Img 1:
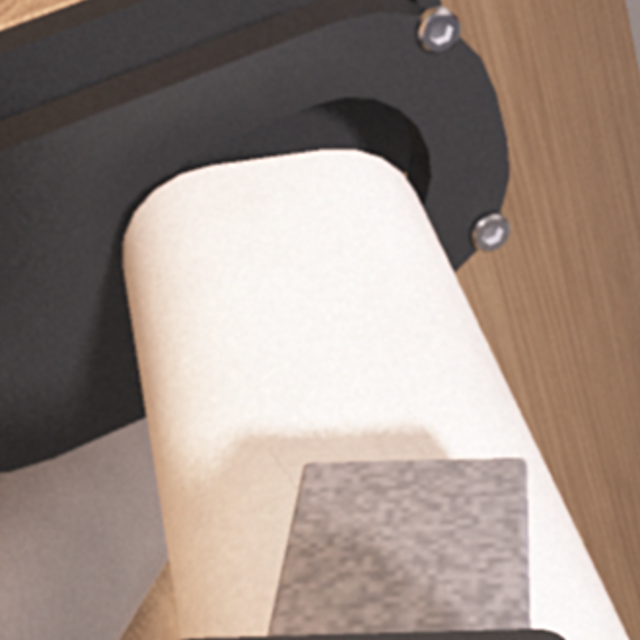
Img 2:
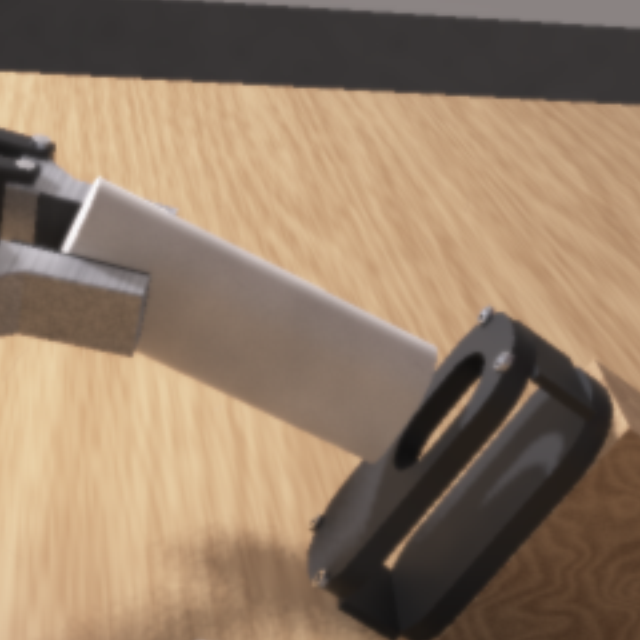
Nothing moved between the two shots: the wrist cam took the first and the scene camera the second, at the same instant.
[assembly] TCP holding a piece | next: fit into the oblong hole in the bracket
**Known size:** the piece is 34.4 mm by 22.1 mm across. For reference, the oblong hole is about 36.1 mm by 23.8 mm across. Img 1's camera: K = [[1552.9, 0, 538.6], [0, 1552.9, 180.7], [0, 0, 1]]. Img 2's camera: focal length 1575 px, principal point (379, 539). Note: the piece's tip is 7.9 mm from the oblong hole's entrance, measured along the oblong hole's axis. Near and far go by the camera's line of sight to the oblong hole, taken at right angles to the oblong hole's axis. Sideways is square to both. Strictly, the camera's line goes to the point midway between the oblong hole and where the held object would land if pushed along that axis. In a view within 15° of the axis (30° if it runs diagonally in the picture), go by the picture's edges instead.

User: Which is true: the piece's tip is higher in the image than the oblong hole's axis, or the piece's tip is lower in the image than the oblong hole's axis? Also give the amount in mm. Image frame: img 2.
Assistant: Lower, 4 mm
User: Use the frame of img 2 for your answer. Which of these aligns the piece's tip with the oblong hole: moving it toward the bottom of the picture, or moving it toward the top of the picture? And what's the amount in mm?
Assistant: Up, 4 mm
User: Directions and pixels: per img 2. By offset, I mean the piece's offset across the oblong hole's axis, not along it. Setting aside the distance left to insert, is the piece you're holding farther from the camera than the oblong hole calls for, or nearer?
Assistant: Farther
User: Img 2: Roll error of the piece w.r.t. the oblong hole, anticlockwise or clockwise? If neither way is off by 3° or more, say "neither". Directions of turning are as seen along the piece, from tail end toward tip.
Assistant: Clockwise
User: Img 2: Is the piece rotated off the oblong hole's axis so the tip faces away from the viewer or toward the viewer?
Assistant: Toward
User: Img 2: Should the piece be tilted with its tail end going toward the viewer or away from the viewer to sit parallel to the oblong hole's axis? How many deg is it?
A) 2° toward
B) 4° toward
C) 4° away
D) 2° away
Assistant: A
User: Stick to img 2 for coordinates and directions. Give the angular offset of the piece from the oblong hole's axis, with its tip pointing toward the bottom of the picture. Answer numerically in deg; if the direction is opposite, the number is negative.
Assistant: -8
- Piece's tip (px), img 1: (275, 241)
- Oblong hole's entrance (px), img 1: (294, 206)
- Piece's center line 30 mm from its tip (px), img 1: (325, 398)
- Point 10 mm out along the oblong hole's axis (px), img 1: (320, 245)
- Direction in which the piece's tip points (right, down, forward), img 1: [-0.30, -0.49, 0.82]
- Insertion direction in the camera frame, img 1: [-0.43, -0.44, 0.79]
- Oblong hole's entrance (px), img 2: (438, 411)
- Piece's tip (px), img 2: (401, 404)
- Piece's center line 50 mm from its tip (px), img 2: (219, 315)
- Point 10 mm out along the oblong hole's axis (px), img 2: (406, 389)
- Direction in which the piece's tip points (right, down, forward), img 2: [0.87, 0.40, 0.30]
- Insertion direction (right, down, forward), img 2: [0.79, 0.50, 0.35]
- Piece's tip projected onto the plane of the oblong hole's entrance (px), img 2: (426, 421)
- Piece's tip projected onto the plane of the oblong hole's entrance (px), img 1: (256, 210)
